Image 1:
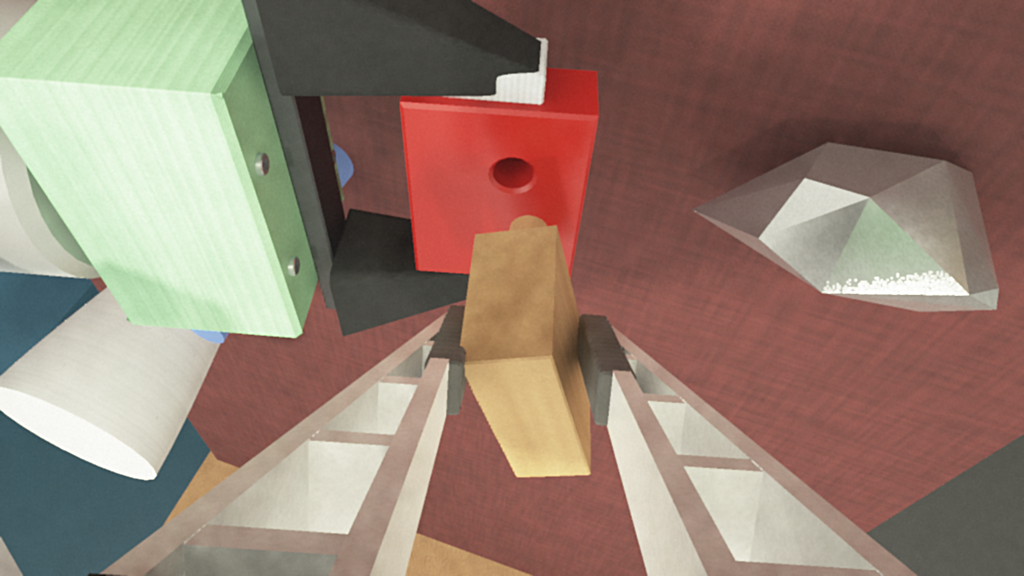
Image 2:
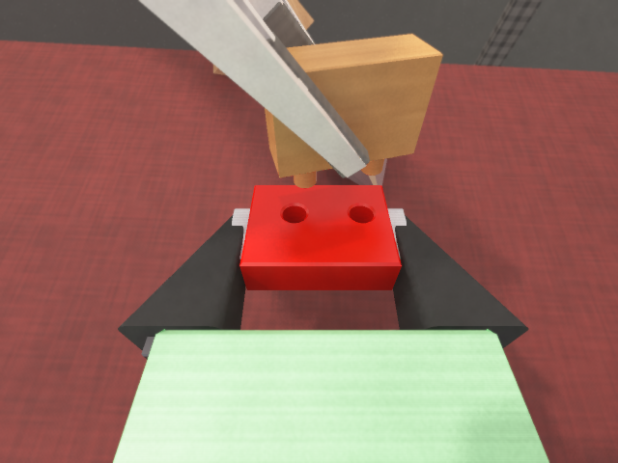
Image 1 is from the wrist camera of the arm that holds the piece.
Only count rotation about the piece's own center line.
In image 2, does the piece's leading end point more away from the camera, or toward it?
Away
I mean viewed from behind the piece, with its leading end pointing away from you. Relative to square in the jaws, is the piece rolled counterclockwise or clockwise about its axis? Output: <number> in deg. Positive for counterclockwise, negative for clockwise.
16
